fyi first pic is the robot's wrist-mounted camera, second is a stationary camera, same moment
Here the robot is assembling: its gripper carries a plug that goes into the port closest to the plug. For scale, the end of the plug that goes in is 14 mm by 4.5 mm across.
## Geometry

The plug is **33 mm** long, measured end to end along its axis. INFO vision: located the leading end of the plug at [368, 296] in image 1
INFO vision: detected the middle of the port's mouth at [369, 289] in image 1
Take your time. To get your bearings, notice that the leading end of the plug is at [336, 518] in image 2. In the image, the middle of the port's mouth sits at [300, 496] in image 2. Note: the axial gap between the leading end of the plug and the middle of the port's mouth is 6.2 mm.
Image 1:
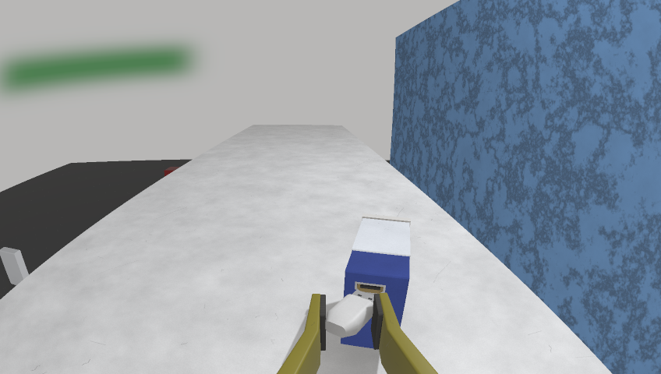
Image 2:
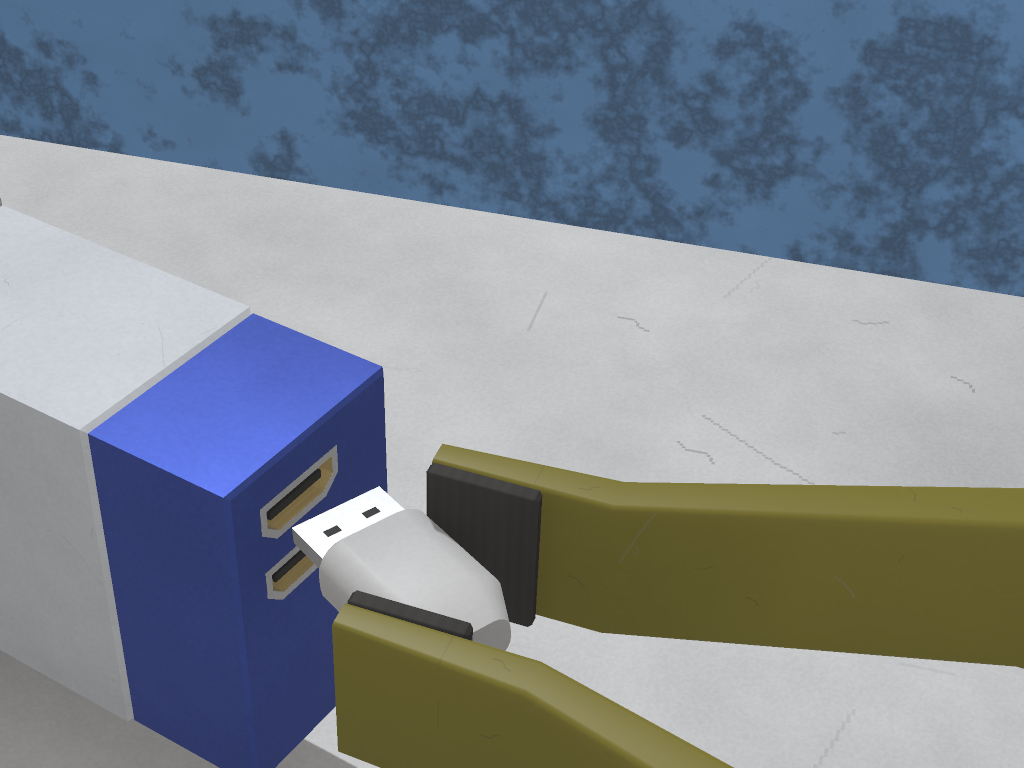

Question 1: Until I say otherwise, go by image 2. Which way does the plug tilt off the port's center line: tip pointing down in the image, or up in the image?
up

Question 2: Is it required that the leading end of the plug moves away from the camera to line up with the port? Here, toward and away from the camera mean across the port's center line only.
no

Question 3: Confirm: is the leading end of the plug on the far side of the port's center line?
yes

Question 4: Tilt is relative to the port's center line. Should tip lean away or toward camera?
toward

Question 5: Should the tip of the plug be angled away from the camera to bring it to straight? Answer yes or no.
no

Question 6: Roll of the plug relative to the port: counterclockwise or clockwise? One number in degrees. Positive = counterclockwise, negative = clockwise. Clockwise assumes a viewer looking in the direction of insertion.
+1
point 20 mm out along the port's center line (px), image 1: [365, 311]
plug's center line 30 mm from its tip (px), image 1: [338, 326]
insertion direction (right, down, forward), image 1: [0.22, -0.27, 0.94]
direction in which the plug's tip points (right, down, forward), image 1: [0.55, -0.19, 0.81]
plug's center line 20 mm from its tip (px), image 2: [418, 597]
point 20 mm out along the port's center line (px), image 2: [418, 551]
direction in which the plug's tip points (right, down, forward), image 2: [-0.60, -0.46, 0.66]
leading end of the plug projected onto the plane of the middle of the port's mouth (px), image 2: [300, 501]
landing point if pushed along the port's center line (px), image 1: [369, 290]

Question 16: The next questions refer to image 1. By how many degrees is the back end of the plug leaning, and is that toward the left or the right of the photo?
21°, toward the left.

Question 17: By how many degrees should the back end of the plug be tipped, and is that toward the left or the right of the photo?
21°, toward the right.

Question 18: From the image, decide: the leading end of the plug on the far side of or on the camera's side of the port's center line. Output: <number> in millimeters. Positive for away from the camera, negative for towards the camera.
+1

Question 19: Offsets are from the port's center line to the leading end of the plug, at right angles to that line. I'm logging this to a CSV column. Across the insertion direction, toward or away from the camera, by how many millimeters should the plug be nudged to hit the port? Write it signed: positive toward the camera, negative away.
1
